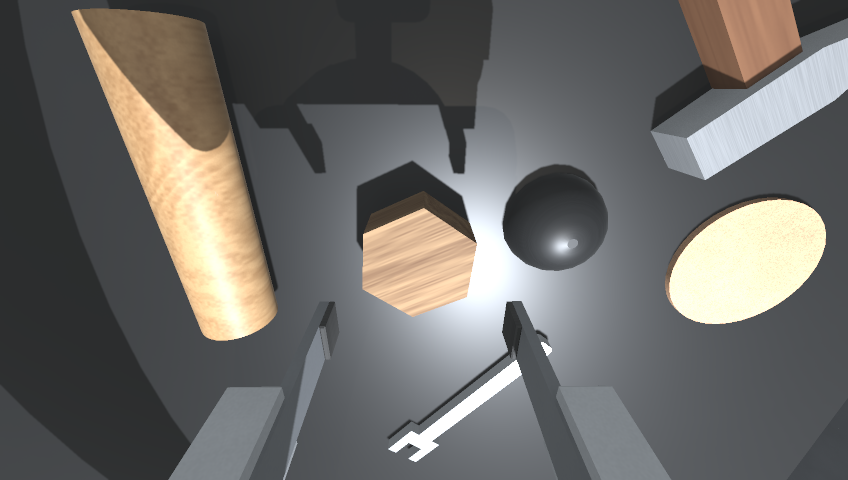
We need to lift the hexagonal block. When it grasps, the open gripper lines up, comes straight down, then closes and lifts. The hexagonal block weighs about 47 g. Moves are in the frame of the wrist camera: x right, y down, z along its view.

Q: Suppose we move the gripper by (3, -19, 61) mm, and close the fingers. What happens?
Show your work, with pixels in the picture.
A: Open fingertips: (372, 258) and (482, 258)
Their height above the table: 10 mm
Way in: a finger hits the hexagonal block at (368, 285).
Answer: A finger hits the hexagonal block on the way in.

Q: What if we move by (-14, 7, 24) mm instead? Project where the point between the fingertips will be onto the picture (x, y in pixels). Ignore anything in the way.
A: (390, 319)

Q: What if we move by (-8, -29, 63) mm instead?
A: (408, 241)
